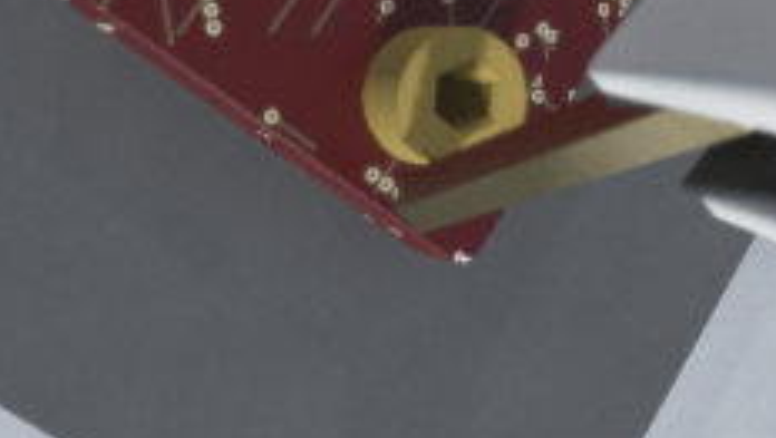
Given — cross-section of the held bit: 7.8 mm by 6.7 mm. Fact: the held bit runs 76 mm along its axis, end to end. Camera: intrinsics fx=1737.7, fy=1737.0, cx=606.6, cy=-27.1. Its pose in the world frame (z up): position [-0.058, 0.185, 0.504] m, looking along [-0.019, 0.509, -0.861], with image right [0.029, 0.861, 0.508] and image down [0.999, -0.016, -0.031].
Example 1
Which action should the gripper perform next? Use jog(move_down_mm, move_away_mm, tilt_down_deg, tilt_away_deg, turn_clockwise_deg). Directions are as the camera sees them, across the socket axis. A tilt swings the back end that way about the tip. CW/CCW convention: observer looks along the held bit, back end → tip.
jog(-11.6, 4.1, 10, 8, -9)
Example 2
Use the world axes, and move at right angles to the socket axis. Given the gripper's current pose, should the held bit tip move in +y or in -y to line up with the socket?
+y
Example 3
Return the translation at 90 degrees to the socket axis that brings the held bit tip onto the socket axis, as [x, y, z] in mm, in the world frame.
[-10.7, 6.1, 0.0]
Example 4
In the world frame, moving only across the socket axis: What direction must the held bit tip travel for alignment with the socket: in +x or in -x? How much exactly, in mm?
11 mm -x
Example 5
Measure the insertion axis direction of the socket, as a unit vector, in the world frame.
[0.00, 0.00, -1.00]
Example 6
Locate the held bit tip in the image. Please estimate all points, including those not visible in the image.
(425, 198)
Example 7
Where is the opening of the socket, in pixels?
(465, 97)
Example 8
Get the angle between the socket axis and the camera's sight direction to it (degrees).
26
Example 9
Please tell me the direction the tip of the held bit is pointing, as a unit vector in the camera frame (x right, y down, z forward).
[-0.40, 0.23, 0.89]
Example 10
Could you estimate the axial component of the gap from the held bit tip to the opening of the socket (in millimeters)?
2
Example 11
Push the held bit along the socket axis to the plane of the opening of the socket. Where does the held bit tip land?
(418, 197)
